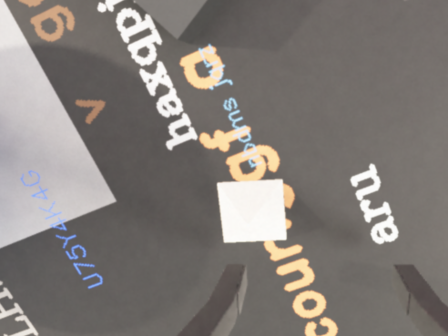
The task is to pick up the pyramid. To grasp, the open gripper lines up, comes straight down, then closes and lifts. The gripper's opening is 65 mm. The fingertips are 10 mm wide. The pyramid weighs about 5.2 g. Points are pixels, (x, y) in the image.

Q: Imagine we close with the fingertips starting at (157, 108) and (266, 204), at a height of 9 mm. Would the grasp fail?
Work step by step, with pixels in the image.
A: Way in: a finger hits the pyramid at (259, 213).
Answer: Yes
